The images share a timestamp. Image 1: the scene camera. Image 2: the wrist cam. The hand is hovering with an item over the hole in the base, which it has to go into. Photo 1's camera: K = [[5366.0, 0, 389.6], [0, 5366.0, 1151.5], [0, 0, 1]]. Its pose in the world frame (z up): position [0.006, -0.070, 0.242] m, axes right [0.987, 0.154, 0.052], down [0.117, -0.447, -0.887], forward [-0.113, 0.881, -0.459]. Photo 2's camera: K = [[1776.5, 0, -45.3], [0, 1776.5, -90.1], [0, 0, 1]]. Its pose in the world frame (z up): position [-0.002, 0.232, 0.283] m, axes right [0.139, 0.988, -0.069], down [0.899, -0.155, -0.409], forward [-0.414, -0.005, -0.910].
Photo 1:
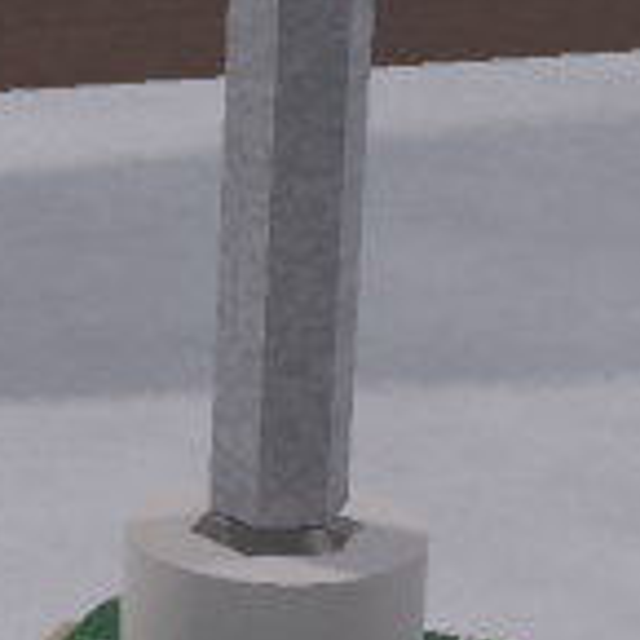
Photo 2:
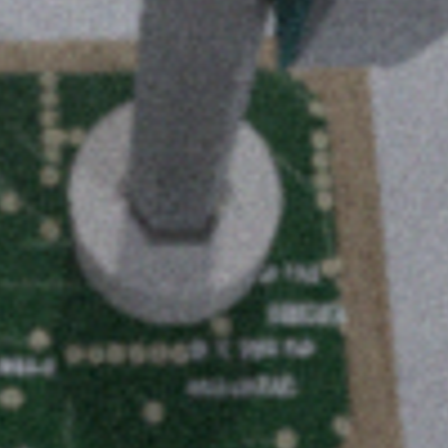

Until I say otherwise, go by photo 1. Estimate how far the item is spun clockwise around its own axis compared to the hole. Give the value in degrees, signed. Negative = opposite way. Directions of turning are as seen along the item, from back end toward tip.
0

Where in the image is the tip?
(278, 512)

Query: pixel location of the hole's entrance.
(277, 527)

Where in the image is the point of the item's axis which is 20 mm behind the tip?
(291, 208)

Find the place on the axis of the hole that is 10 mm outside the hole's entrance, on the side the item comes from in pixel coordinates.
(284, 378)

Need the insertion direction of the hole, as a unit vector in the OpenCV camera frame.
[-0.05, 0.89, 0.46]

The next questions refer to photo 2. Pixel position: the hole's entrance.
(174, 193)

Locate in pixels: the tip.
(174, 190)

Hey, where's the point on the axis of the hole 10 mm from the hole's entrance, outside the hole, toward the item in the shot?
(179, 163)

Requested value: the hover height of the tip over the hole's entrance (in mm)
1.0 mm

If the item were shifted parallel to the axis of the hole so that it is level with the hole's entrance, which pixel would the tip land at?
(174, 193)

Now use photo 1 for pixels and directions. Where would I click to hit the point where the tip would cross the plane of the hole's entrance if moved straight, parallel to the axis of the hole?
(277, 527)
